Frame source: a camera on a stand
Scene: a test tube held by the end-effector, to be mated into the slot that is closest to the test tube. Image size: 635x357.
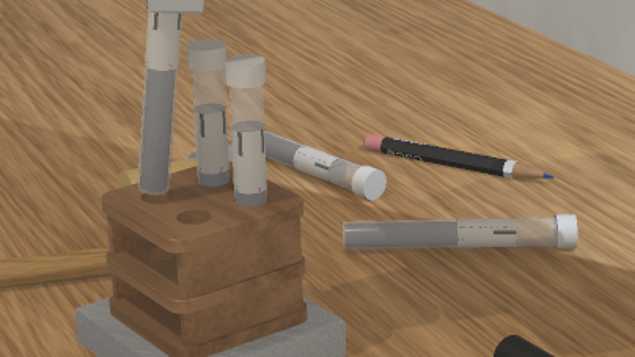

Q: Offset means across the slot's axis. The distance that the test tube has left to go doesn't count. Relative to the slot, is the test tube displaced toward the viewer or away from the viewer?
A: Toward the viewer

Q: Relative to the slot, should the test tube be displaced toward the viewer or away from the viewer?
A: Away from the viewer

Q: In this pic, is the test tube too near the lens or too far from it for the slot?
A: Too near

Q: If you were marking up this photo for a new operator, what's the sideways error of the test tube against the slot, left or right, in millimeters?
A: Left, 2 mm

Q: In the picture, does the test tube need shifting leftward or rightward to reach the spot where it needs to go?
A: It needs shifting rightward.

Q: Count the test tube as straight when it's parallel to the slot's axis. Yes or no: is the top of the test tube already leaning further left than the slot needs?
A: no

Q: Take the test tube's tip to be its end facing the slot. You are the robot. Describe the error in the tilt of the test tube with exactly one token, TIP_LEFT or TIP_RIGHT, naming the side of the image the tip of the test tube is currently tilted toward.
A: TIP_LEFT

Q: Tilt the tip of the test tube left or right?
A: Right
